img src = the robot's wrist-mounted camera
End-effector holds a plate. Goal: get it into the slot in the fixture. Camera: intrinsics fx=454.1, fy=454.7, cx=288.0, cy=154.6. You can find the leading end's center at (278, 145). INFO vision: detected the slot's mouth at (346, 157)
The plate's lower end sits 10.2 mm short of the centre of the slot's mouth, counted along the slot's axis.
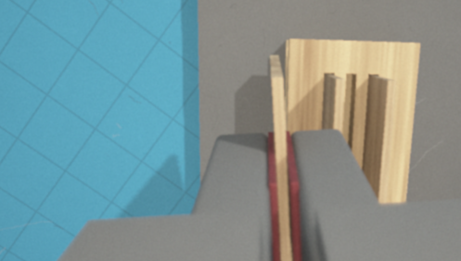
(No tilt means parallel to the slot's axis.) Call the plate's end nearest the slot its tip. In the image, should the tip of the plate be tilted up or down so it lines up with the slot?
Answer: down

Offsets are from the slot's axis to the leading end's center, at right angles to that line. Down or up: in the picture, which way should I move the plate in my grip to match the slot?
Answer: down

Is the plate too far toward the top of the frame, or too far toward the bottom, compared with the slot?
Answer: Too far toward the top

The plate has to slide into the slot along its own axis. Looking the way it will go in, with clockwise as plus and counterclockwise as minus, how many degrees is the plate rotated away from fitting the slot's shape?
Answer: -4°

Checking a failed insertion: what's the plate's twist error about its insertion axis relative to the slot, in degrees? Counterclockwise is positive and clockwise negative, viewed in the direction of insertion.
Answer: 4°

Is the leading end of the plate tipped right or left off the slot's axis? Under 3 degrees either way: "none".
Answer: none
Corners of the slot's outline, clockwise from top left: (346, 73), (356, 73), (346, 234), (336, 234)
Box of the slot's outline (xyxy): [336, 73, 356, 234]
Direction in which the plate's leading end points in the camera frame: [-0.05, -0.34, 0.94]
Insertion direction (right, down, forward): [-0.05, -0.23, 0.97]
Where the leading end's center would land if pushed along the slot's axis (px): (277, 138)
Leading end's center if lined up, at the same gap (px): (352, 165)
